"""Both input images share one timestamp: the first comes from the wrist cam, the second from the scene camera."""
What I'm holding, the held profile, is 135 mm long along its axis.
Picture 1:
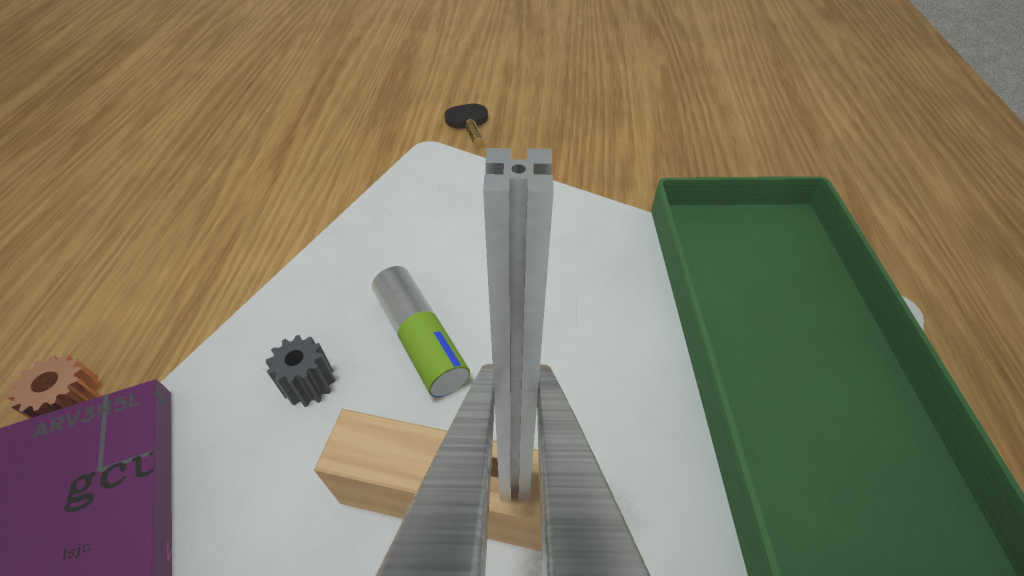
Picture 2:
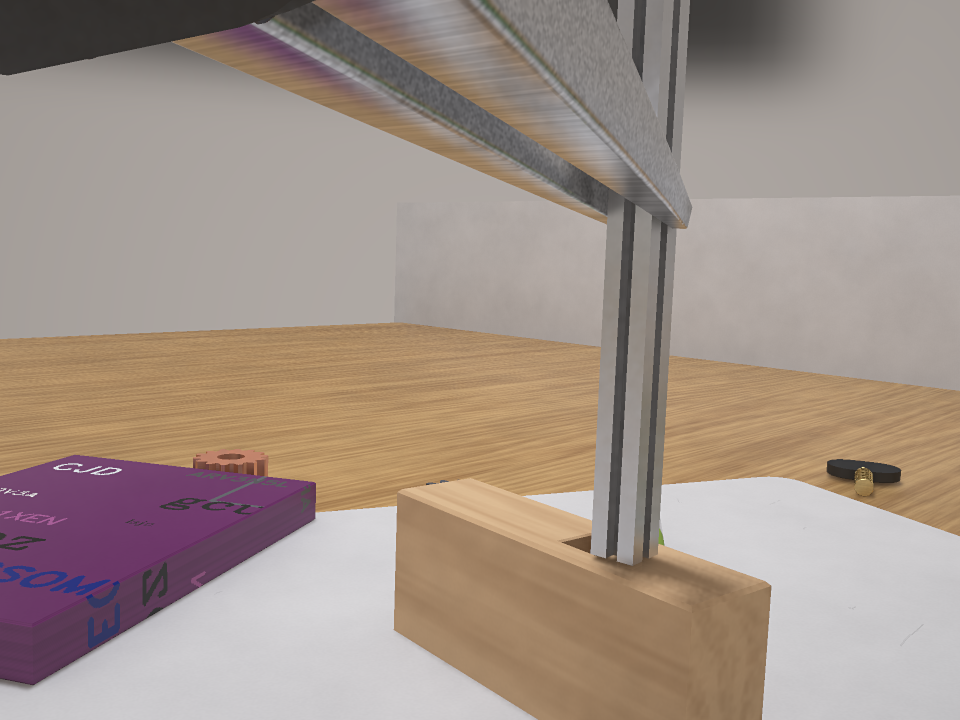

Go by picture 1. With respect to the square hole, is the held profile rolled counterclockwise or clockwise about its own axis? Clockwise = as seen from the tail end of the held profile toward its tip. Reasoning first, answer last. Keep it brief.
Across its tip, its midline runs from (500, 485) to (529, 485)
Matched to the square hole, that would run from (500, 482) to (529, 488)
So it's rolled about 11° counterclockwise
Final answer: Counterclockwise
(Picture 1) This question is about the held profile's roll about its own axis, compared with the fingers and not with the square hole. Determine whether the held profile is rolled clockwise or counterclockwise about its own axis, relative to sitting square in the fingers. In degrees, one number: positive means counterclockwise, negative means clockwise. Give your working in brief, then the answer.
Across its tip, its midline runs from (500, 485) to (529, 485)
Square in the fingers, that would run from (500, 485) to (529, 485)
So it's rolled about 0°
Final answer: 0
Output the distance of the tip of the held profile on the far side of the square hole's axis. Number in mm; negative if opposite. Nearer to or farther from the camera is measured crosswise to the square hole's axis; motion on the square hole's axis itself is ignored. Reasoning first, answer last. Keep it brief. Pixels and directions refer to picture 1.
Picture 1: tip at (514, 485), square hole at (487, 472)
Picture 2: tip at (624, 554), square hole at (597, 543)
Let g be the gap along the axis, d the offset away from picture 1's camera, and s the offset to the right in picture 1
s ≈ 9.2 mm
In picture 1 it looks -5.2 mm out along the axis: 0.35 g + 0.94 d - 0.06 s = -5.2
In picture 2 it looks -1.7 mm out along the axis: 0.95 g + 0.27 d - 0.14 s = -1.7
Solving: g = 1.1 mm, d = -5.3 mm
Final answer: -5.3
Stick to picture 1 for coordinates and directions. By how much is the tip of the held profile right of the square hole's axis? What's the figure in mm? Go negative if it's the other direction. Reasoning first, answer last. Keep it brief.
Tip at (514, 485), square hole at (487, 472)
Gap along the axis ≈ 1.1 mm
Pushed straight in, it lands at (514, 486)
Its miss has a component of 26.4 px right
Scale that way ≈ 2.87 px/mm
Offset = 26.4 / 2.87 = 9.2 mm
Final answer: 9.2
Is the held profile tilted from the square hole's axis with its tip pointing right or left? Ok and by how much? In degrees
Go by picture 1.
0 deg
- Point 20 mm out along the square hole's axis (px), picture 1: (485, 449)
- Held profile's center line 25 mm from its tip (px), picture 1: (515, 457)
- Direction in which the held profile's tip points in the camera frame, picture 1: [0.00, 0.64, 0.77]
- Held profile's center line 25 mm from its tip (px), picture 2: (630, 435)
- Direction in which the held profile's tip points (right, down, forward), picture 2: [-0.04, 0.99, 0.11]
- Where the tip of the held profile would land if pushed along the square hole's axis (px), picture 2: (623, 559)
